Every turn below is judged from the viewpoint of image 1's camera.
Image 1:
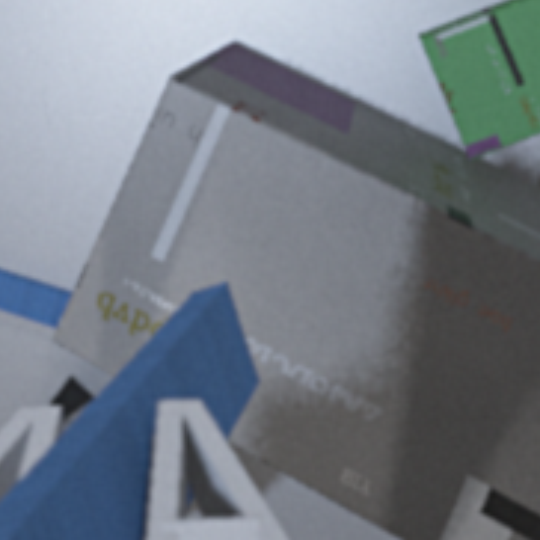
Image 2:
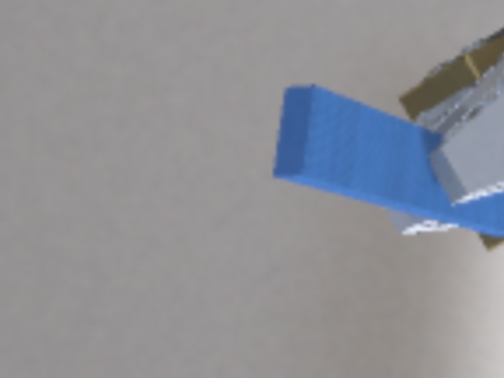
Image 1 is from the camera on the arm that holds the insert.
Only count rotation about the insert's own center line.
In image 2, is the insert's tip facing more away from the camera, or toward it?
Toward
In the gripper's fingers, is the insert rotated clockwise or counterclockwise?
Counterclockwise
